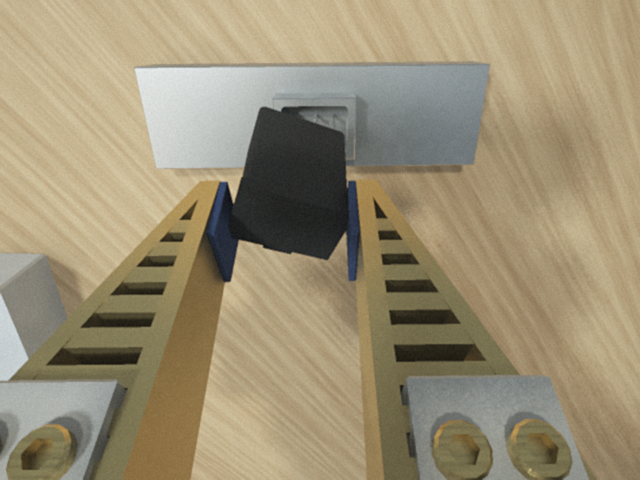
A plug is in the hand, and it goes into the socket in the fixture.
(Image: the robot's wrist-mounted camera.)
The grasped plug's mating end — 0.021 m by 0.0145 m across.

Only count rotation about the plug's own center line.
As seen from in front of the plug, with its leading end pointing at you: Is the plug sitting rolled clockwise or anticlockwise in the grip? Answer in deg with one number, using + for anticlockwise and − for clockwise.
+21.4
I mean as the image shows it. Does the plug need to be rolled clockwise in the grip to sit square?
No
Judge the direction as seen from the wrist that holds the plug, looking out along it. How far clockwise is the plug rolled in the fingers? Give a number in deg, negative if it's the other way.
+21.4
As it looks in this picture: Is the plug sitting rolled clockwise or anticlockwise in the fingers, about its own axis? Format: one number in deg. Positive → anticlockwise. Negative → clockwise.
-21.4
